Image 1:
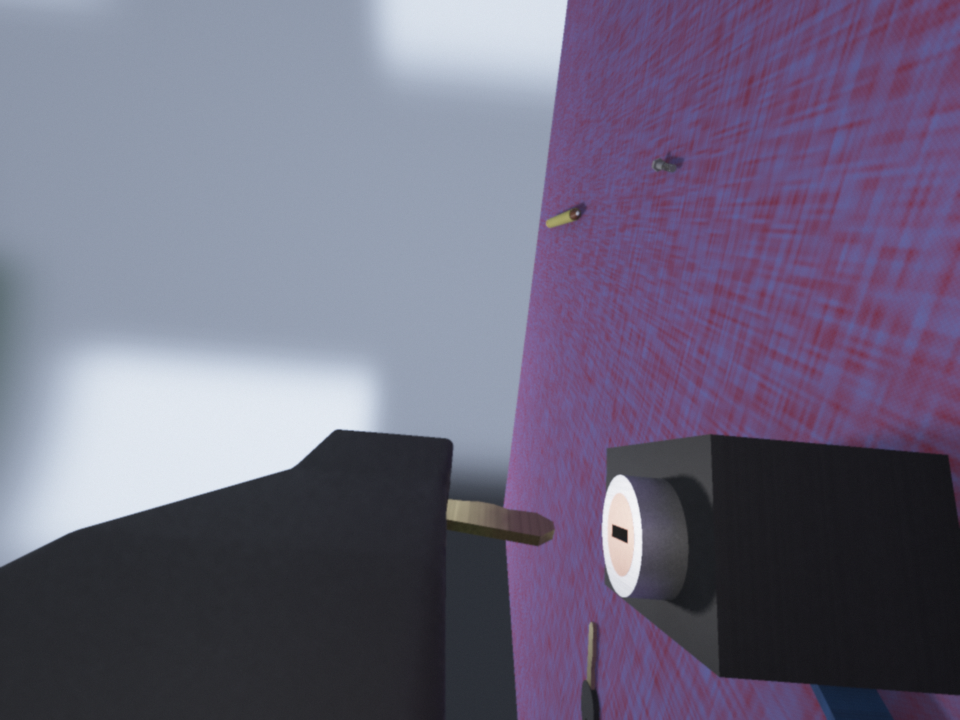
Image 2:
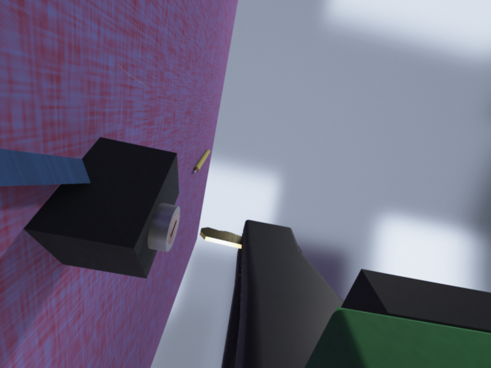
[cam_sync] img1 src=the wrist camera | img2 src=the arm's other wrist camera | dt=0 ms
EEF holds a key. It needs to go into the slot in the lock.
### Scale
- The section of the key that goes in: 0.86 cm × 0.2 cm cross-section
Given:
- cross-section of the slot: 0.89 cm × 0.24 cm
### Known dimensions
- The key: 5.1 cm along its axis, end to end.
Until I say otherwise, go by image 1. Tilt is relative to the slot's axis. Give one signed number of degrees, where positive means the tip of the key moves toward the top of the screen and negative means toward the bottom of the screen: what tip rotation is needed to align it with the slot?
5
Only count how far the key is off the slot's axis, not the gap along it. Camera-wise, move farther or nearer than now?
Nearer
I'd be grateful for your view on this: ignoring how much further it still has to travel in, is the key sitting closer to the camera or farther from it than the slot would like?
farther
